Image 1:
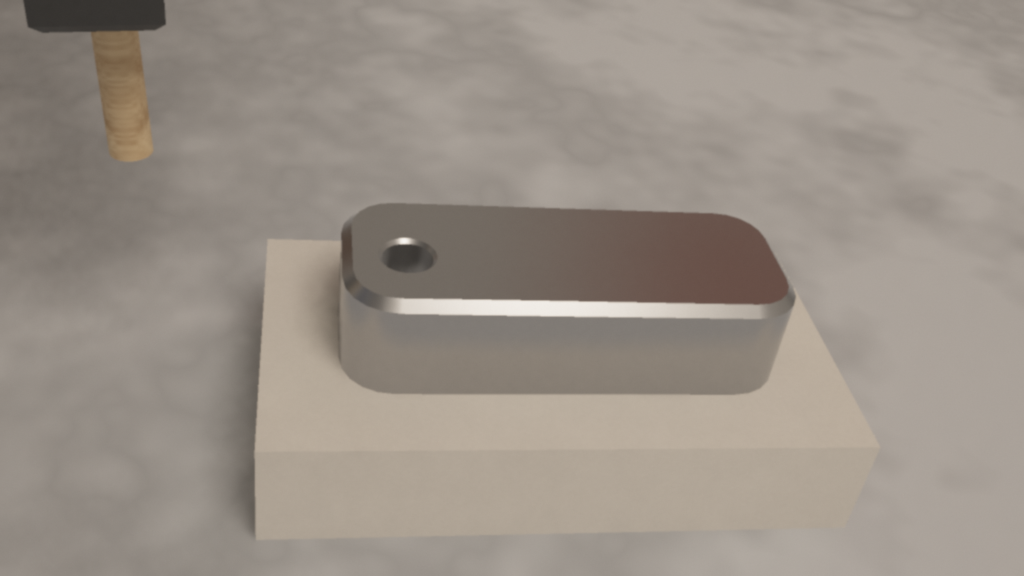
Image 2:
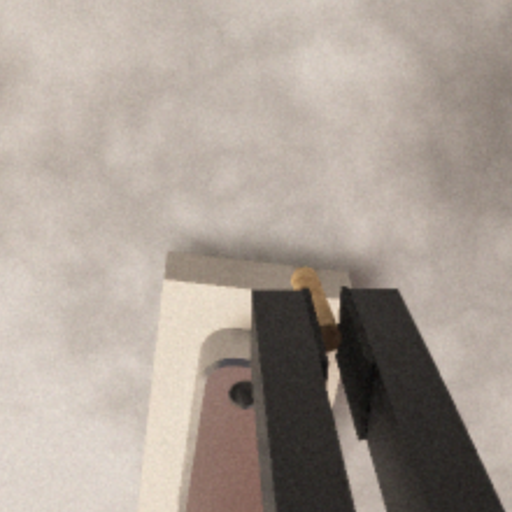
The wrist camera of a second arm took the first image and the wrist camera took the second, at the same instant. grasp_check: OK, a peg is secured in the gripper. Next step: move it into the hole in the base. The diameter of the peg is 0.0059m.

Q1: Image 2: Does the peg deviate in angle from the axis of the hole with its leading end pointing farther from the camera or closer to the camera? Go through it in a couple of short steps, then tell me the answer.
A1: If it were straight, the peg would be seen about 27° from end-on
It's seen about 25° from end-on
Its tail end leans 27 - 25 = 2° closer to the camera, so its leading end points farther from the camera
Final answer: Farther
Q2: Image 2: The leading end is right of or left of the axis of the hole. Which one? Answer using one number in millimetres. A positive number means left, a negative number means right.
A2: -17.1
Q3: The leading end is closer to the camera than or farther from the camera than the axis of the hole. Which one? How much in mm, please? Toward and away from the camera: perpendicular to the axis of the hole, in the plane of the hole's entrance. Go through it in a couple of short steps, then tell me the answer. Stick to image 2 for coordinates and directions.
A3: Image 2: leading end at (304, 279), hole at (245, 394)
Image 1: leading end at (131, 151), hole at (407, 255)
Let g be the gap along the axis, d the offset away from image 2's camera, and s the offset to the right in image 2
s ≈ 17.1 mm
In image 2 it looks -23.7 mm out along the axis: 0.56 g + 0.83 d - 0.06 s = -23.7
In image 1 it looks 11.0 mm out along the axis: 0.81 g + 0.22 d + 0.54 s = 11.0
Solving: g = 11.8 mm, d = -35.2 mm
Final answer: Closer, 35.2 mm
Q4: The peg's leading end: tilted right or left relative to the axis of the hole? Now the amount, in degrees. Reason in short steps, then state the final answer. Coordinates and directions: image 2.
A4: Leading end at (304, 279)
20 mm back along its center line: (319, 320)
If it were straight, that would be at (315, 324)
The difference has a component of 4.2 px right
At about 5.18 px/mm, that's 4.2 / 5.18 = 0.8 mm
Its tail end leans asin(0.8 / 20) = 2° that way, so its leading end points left
Final answer: Left, 2°
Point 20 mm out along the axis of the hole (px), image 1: (418, 135)
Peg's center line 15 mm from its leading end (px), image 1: (117, 50)
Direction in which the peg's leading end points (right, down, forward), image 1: [-0.07, 0.81, 0.58]
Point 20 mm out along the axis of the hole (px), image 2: (248, 443)
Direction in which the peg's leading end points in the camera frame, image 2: [-0.03, -0.34, 0.94]
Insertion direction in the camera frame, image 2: [0.00, -0.38, 0.92]
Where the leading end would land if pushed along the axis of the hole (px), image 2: (299, 256)
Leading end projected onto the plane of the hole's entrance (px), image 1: (137, 222)
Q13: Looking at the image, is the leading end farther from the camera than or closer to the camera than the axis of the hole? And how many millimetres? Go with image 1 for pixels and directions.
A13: Farther, 7.8 mm
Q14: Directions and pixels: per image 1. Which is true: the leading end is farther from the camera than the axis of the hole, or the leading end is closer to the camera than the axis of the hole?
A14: Farther
